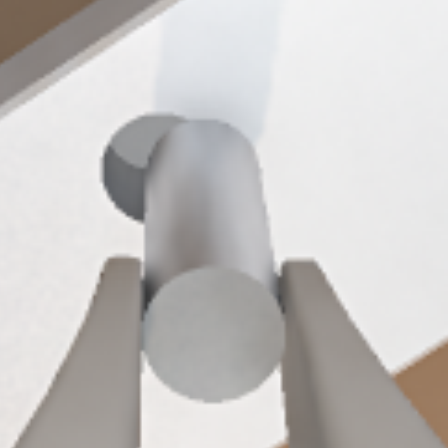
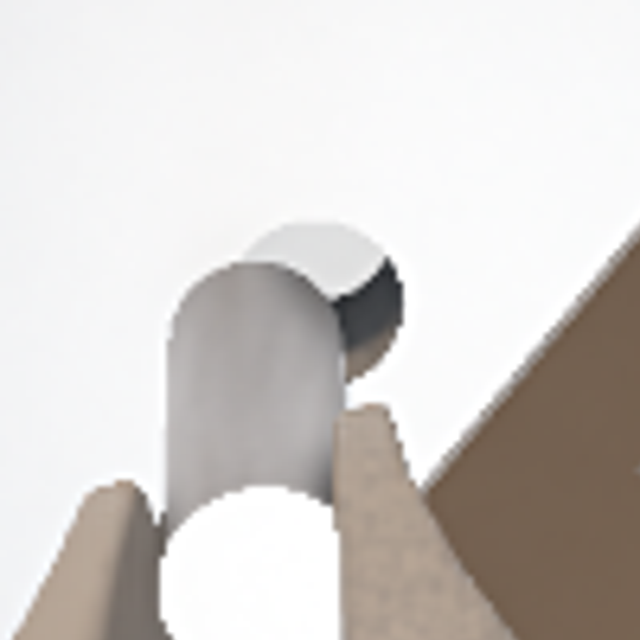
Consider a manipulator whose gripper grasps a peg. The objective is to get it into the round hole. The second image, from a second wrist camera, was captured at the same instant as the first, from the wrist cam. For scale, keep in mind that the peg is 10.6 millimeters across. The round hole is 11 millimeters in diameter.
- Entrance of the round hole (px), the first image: (159, 169)
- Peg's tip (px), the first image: (203, 173)
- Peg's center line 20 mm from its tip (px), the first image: (208, 246)
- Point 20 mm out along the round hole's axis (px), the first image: (164, 239)
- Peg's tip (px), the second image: (254, 344)
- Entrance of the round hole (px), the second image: (315, 305)
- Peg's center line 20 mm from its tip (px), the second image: (259, 456)
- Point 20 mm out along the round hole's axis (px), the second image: (318, 416)
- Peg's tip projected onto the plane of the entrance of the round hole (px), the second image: (255, 331)
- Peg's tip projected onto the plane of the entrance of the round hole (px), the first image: (202, 165)
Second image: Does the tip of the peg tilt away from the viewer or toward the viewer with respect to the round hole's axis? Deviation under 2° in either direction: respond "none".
none
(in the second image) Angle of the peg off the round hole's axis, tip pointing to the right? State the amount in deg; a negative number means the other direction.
-1.1
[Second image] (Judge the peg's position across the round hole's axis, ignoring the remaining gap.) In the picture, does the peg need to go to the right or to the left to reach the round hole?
It needs to go to the right.
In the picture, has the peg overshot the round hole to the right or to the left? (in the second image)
It has overshot to the left.
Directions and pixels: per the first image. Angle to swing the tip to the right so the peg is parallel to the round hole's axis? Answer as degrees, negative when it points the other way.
-1.3
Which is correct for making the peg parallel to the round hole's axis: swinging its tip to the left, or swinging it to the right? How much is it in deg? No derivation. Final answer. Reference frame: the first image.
1.3° left
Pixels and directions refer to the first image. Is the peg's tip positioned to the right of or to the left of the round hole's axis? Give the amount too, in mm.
4 mm right
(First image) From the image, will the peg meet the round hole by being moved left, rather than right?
Yes
